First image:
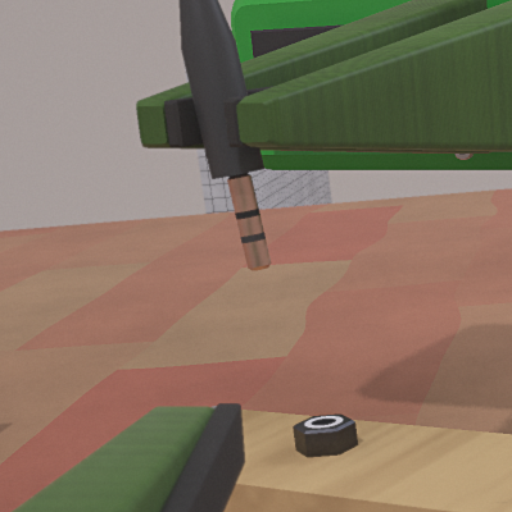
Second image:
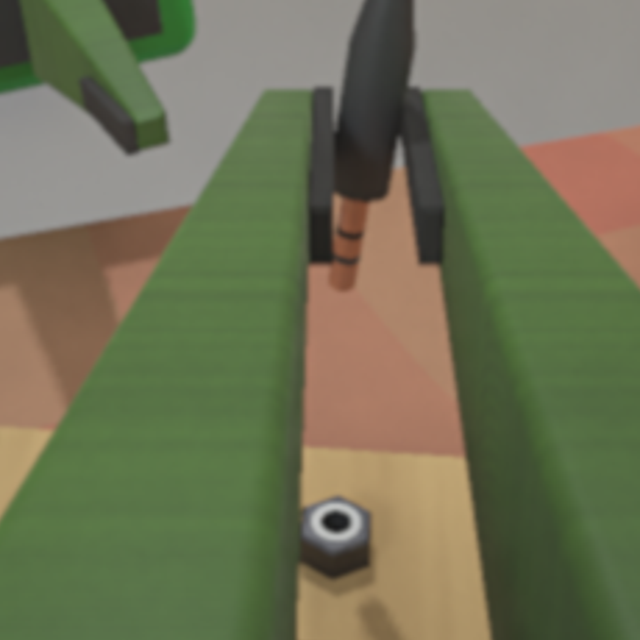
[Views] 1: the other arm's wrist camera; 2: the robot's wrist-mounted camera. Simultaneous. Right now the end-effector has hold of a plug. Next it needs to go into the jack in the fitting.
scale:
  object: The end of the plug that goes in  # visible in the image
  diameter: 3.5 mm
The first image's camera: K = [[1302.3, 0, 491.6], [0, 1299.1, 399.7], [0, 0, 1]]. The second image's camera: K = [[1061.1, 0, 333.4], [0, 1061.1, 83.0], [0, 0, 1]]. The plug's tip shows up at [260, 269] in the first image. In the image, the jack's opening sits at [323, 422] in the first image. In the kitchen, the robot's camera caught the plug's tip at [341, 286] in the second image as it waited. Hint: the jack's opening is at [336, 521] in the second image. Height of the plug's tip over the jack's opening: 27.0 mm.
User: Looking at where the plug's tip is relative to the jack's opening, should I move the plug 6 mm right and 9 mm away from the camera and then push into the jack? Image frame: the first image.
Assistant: Not yet. Tilt the plug's top 5 degrees right and 4 degrees toward the camera, pivoting on its tip. Then make that move, and slide it straight in.
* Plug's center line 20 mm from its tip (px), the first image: [228, 132]
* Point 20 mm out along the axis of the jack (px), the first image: [307, 299]
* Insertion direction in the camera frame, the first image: [0.09, 0.96, 0.27]
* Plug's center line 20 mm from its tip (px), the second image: [365, 141]
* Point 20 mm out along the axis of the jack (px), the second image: [341, 388]
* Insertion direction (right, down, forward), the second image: [-0.03, 0.93, 0.36]
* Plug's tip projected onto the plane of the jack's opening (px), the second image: [334, 460]
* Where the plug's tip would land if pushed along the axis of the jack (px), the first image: [284, 443]

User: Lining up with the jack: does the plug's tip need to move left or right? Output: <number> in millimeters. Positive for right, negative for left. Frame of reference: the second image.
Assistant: 1

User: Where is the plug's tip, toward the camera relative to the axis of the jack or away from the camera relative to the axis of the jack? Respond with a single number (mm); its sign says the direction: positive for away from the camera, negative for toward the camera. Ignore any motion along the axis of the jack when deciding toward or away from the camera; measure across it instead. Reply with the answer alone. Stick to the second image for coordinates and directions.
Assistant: 11

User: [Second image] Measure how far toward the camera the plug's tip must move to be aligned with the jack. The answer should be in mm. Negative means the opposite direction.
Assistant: 11
